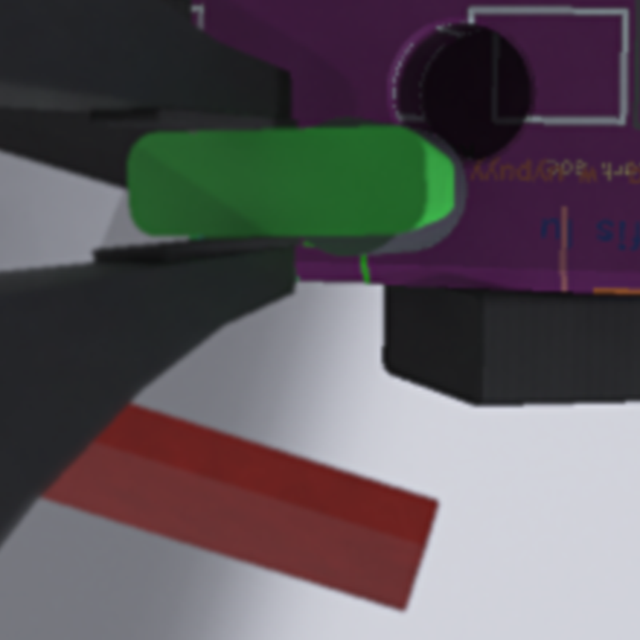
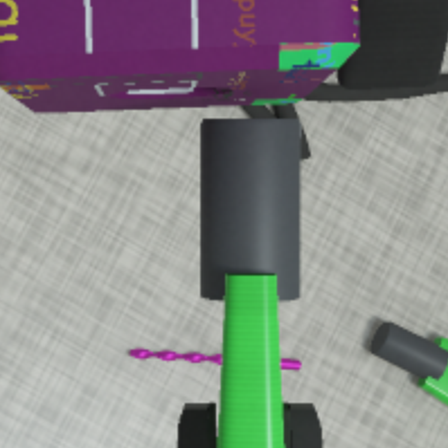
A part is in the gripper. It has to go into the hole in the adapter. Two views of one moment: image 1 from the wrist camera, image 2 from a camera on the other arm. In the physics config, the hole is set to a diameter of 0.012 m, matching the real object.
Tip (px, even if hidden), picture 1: (407, 189)
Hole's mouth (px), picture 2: (170, 93)
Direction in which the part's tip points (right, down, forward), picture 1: [0.24, 0.02, 0.97]
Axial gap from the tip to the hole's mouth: 3 mm
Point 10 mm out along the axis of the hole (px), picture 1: (441, 89)
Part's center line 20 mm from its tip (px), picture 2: (250, 305)
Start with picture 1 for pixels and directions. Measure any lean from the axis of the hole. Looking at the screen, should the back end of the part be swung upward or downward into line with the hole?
downward
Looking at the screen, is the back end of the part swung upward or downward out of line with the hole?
upward
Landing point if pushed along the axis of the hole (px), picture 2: (249, 93)
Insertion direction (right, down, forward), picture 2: [-0.03, -1.00, 0.01]
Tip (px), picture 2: (250, 118)
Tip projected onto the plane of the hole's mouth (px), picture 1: (412, 188)
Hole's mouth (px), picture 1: (460, 92)
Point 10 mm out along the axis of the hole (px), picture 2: (174, 189)
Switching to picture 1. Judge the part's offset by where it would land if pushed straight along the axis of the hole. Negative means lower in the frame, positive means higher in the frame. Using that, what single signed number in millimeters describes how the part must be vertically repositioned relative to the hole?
+8 mm
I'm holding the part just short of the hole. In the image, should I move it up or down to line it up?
up
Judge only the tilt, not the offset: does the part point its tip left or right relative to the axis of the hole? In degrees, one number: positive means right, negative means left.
+3.3
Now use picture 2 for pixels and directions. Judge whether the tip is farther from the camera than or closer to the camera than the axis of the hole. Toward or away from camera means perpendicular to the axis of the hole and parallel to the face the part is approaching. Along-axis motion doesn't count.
Farther
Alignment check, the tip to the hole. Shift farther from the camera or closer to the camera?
Closer
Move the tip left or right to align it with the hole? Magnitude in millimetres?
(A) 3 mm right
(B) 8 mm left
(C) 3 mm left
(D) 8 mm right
B
